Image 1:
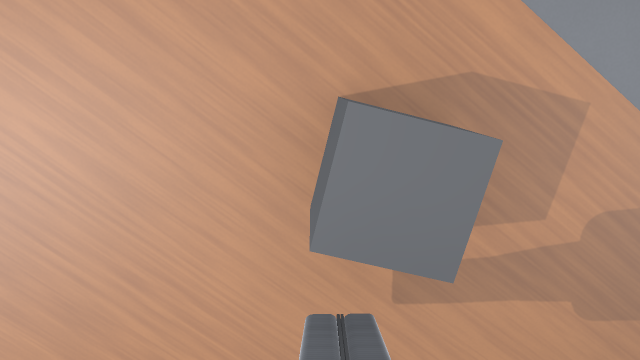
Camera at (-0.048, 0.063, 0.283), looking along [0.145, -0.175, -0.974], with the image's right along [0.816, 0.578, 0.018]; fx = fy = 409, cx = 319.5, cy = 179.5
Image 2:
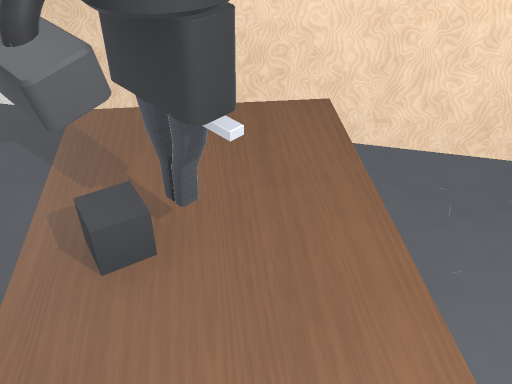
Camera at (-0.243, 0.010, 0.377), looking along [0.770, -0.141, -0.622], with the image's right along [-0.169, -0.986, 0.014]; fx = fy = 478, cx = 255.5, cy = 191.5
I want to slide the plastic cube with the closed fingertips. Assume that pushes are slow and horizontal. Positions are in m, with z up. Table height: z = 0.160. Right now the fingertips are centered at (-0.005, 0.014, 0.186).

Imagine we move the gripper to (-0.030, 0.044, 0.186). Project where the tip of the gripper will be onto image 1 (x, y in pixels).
(328, 195)

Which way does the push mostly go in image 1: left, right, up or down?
up

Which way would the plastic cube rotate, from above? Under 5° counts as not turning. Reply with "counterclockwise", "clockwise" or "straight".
clockwise
